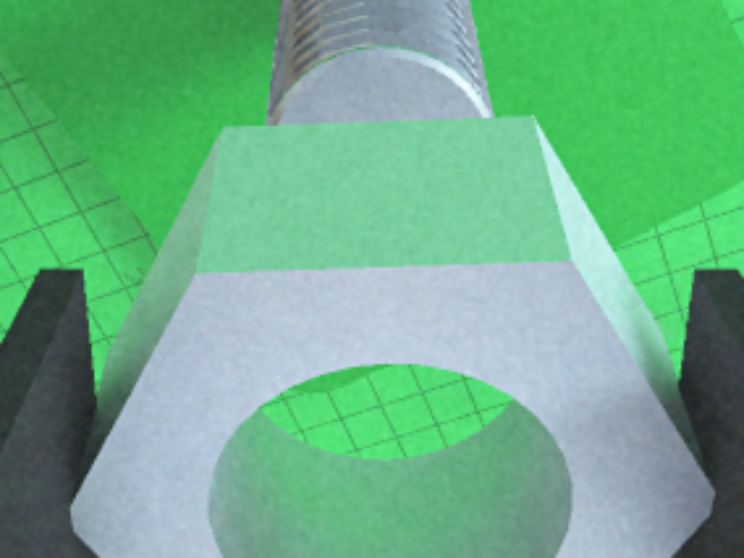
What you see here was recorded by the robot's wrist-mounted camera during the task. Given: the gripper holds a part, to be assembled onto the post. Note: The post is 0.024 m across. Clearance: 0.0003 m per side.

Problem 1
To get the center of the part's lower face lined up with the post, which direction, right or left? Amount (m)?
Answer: right, 0.0005 m
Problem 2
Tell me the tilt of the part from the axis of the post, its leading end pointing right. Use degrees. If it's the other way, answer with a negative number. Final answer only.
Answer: 0
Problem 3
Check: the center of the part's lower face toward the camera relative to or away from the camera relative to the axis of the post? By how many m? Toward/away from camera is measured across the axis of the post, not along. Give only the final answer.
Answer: away, 0.0009 m
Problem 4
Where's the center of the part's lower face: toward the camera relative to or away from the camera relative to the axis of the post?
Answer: away
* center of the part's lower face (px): [383, 341]
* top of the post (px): [380, 161]
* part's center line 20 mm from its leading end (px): [390, 507]
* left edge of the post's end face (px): [271, 166]
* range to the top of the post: 13.1 cm
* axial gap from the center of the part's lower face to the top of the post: 0.0307 m
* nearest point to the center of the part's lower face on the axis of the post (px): [389, 331]
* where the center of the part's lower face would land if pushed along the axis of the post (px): [376, 169]
